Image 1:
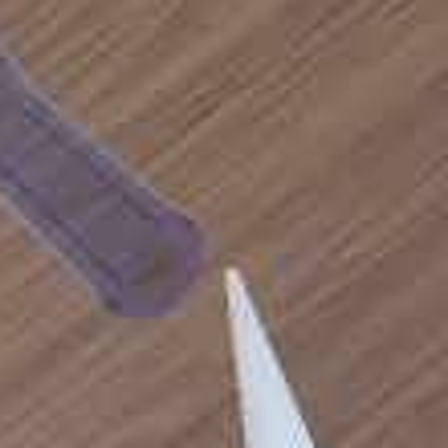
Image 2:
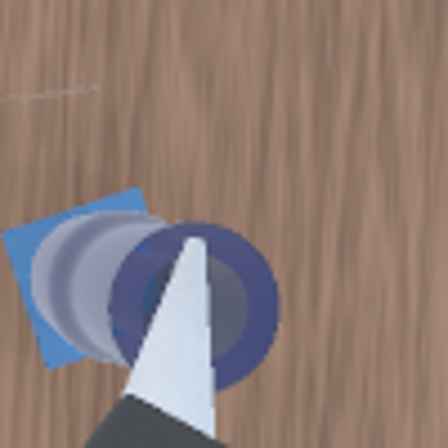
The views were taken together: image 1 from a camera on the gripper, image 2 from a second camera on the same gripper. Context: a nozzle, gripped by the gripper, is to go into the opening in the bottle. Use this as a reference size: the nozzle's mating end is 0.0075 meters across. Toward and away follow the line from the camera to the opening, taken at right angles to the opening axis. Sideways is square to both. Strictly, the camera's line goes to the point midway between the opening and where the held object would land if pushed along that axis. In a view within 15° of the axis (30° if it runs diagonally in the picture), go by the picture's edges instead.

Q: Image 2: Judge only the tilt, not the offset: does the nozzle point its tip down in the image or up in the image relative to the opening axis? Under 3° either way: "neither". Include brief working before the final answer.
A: Tip at (194, 246)
20 mm back along its center line: (177, 349)
If it were straight, that would be at (237, 248)
The difference has a component of 101.7 px down in the image
At about 15.84 px/mm, that's 101.7 / 15.84 = 6.4 mm
Its back end leans asin(6.4 / 20) = 19° that way, so its tip points up in the image
Answer: Up

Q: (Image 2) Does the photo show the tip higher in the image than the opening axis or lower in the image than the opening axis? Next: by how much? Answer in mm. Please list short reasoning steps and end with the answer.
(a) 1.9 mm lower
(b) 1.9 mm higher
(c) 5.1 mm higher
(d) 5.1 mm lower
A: Tip at (194, 246), opening at (195, 308)
Gap along the axis ≈ 12.5 mm
Pushed straight in, it lands at (174, 245)
Its miss has a component of 63.2 px up in the image
Scale that way ≈ 12.38 px/mm
Offset = 63.2 / 12.38 = 5.1 mm
Answer: c

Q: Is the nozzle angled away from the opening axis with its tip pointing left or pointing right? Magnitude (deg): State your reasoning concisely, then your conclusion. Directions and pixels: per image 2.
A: Tip at (194, 246)
20 mm back along its center line: (177, 349)
If it were straight, that would be at (237, 248)
The difference has a component of 56.9 px left
At about 15.69 px/mm, that's 56.9 / 15.69 = 3.6 mm
Its back end leans asin(3.6 / 20) = 10° that way, so its tip points right
Answer: 10° right
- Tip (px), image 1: (231, 275)
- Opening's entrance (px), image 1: (153, 267)
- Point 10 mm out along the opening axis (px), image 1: (193, 304)
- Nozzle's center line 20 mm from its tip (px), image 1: (258, 371)
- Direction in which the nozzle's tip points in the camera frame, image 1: [0.01, -0.48, 0.88]
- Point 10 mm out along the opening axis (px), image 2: (213, 314)
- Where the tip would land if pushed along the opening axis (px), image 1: (179, 230)
